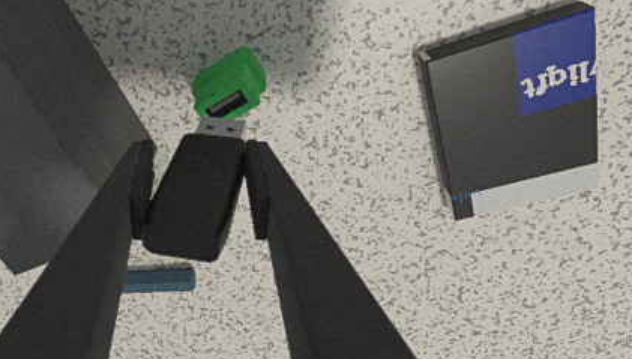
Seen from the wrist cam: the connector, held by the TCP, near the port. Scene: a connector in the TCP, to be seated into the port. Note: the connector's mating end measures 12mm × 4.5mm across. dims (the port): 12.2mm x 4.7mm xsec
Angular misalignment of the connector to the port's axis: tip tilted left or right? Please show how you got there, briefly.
Tip at (224, 125)
30 mm back along its center line: (198, 193)
If it were straight, that would be at (216, 187)
The difference has a component of 17.1 px left
At about 4.65 px/mm, that's 17.1 / 4.65 = 3.7 mm
Its rear end leans asin(3.7 / 30) = 7° that way, so its tip points right
Final answer: right
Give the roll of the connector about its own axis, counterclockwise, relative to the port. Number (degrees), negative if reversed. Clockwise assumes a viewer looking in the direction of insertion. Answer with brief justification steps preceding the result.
Across its tip, its midline runs from (201, 123) to (246, 127)
Matched to the port, that would run from (205, 134) to (242, 115)
So it's rolled about 35° clockwise
Final answer: -35
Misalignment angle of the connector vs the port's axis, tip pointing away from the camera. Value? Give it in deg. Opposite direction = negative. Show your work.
Tip at (224, 125)
30 mm back along its center line: (198, 193)
If it were straight, that would be at (216, 187)
The difference has a component of 9.2 px away from the camera
At about 3.86 px/mm, that's 9.2 / 3.86 = 2.4 mm
Its rear end leans asin(2.4 / 30) = 5° that way, so its tip points towards the camera
Final answer: -5
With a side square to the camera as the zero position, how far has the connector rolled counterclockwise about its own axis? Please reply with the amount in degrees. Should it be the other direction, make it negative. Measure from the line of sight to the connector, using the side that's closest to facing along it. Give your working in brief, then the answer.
Across its tip, its midline runs from (201, 123) to (246, 127)
Square to the camera, that would run from (202, 117) to (245, 133)
So it's rolled about 17° counterclockwise
Final answer: 17
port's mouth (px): (226, 106)
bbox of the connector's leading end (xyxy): [201, 115, 246, 134]
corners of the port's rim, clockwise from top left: (204, 110), (240, 89), (248, 102), (213, 122)
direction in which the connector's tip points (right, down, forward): [0.22, -0.56, 0.80]
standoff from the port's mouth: 12.2 mm
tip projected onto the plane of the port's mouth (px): (226, 106)
